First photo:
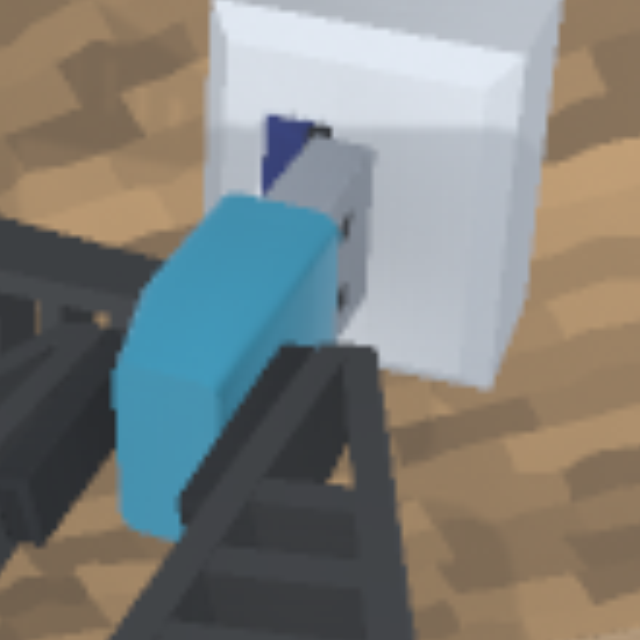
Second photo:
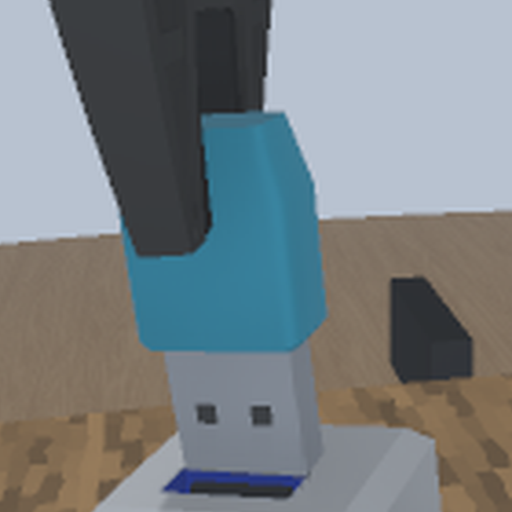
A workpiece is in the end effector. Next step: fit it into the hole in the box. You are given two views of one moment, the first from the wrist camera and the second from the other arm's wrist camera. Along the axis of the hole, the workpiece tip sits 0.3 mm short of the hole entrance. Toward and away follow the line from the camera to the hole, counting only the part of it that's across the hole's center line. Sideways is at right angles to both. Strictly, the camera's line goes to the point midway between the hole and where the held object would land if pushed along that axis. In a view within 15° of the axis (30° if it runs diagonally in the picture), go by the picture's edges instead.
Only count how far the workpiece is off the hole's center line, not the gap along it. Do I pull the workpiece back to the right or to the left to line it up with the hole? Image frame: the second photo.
left
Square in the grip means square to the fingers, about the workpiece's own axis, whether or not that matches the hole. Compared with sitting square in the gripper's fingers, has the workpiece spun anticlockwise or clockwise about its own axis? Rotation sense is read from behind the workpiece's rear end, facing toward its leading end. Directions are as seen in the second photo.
clockwise
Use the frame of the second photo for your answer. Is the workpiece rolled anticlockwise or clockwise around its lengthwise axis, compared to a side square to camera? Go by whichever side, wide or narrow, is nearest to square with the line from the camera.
clockwise
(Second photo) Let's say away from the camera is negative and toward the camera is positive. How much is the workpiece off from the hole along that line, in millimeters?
-3 mm
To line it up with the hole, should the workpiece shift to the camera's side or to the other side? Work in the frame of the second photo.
the camera's side
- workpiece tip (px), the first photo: (340, 217)
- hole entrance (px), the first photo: (294, 199)
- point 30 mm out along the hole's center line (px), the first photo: (134, 438)
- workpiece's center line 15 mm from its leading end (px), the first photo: (261, 325)
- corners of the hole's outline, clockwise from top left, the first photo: (265, 112), (333, 126), (324, 283), (259, 269)
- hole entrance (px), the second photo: (234, 483)
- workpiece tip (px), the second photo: (254, 462)
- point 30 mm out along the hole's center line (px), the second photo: (187, 129)
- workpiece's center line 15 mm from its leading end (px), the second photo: (228, 300)
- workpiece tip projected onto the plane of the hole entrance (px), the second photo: (255, 465)
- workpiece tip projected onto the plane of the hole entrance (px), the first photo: (341, 215)
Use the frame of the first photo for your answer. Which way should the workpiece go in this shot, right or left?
It should go left.
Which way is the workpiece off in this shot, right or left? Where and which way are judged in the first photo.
It's off to the right.
